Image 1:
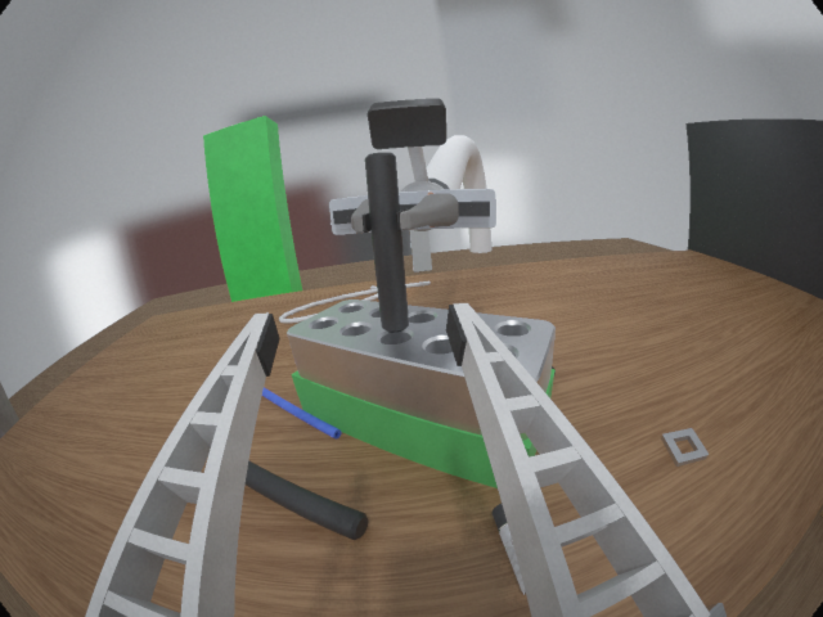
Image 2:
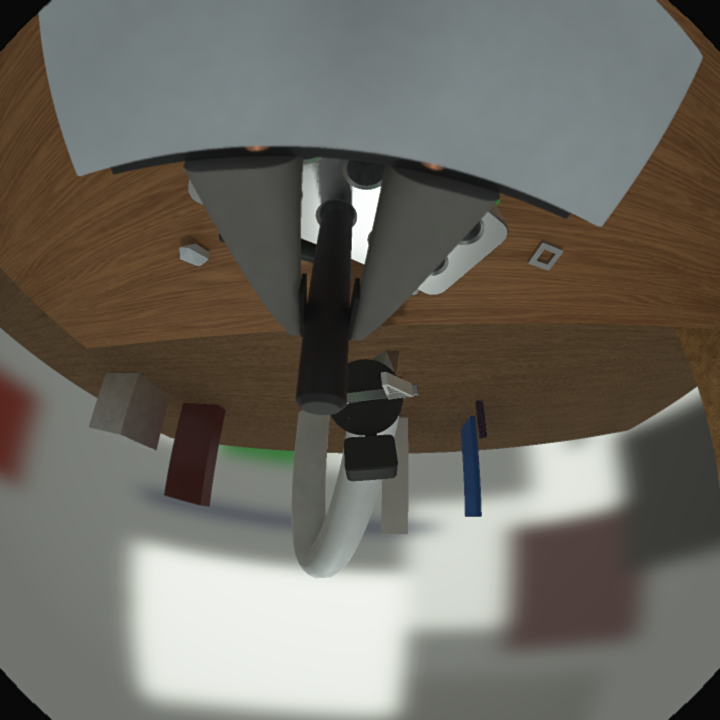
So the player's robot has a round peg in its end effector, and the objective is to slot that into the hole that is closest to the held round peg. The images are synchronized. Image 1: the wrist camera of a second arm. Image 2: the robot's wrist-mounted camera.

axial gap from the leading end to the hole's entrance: 4.9 mm
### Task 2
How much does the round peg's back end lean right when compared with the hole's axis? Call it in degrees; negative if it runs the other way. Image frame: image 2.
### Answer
2.2
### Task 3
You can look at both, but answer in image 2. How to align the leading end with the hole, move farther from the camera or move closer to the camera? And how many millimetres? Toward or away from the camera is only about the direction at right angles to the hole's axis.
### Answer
farther, 1.0 mm
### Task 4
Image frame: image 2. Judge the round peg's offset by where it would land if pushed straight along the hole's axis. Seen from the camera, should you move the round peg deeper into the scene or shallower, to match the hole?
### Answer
Deeper
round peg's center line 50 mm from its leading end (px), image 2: (329, 289)
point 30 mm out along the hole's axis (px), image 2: (330, 250)
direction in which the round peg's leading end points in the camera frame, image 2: [0.01, -0.88, 0.48]
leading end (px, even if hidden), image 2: (336, 220)
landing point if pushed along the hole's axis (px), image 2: (337, 215)
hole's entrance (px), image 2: (336, 216)
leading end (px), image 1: (395, 328)
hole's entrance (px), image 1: (395, 336)
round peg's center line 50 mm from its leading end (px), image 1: (387, 245)
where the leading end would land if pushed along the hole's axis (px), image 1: (396, 335)
